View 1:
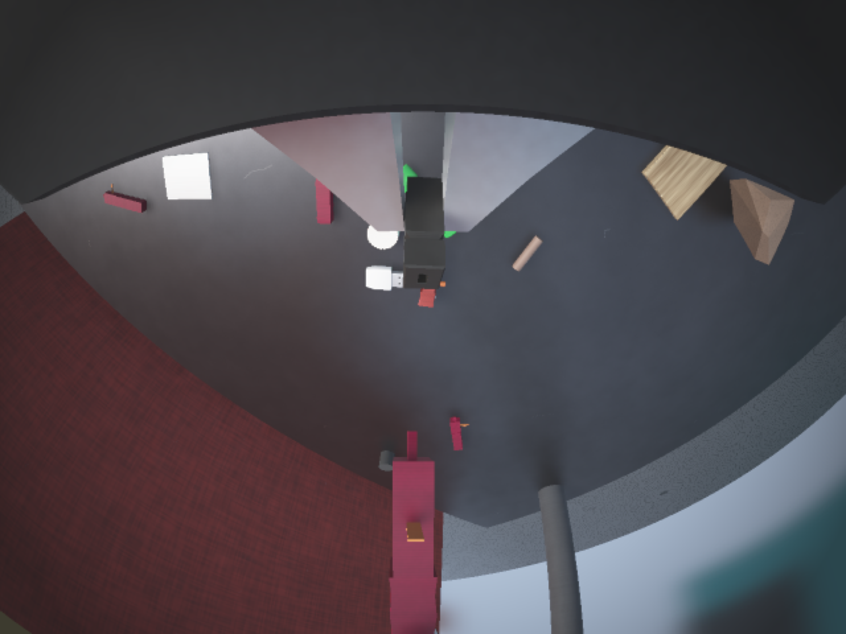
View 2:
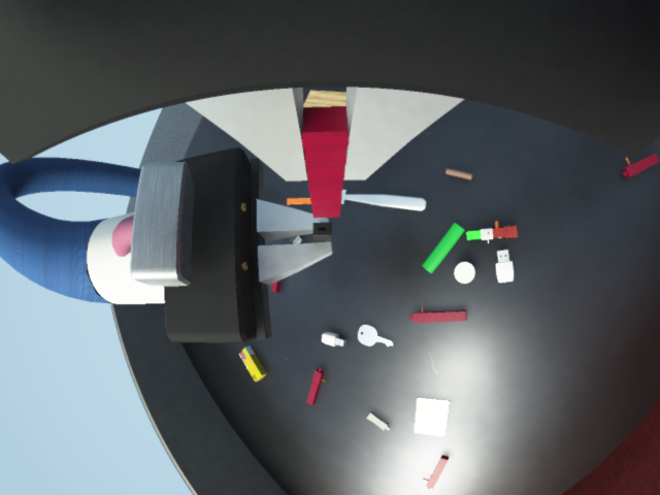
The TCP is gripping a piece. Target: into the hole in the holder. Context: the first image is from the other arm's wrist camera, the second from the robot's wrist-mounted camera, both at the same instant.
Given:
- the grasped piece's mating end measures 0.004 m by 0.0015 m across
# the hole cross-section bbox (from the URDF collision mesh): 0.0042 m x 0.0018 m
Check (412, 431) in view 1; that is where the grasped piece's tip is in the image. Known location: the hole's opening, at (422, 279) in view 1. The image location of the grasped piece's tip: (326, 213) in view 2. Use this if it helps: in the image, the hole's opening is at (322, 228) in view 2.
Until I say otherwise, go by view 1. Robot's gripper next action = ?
Move the piece 1.8 mm right and 2.2 mm toward the camera. Then push it straight in.
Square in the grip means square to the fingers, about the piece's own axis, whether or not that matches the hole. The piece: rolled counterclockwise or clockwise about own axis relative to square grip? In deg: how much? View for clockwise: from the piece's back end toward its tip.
Can't tell exactly from this view: somewhere between 23.0 degrees clockwise and 5.0 degrees counterclockwise. I'd look again from closer, or from another side.
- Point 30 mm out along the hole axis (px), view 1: (422, 436)
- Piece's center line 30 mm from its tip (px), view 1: (412, 583)
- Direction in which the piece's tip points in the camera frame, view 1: [0.00, -0.94, 0.33]
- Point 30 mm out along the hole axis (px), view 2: (320, 209)
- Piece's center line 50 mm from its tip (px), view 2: (325, 151)
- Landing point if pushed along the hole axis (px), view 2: (326, 231)
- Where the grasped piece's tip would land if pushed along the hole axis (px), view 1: (413, 283)
